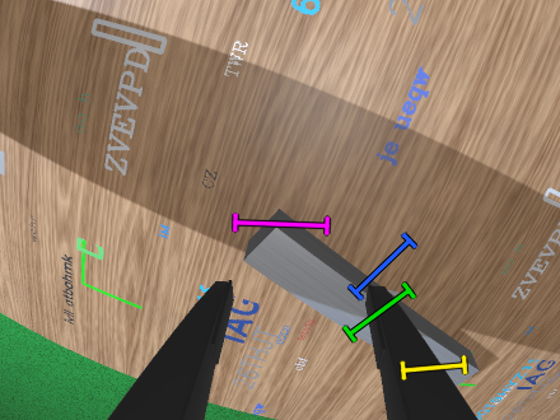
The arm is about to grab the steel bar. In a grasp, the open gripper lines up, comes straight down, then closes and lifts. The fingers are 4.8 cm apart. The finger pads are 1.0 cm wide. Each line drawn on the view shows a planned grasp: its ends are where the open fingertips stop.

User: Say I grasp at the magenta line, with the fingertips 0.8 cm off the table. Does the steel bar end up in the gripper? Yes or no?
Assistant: No
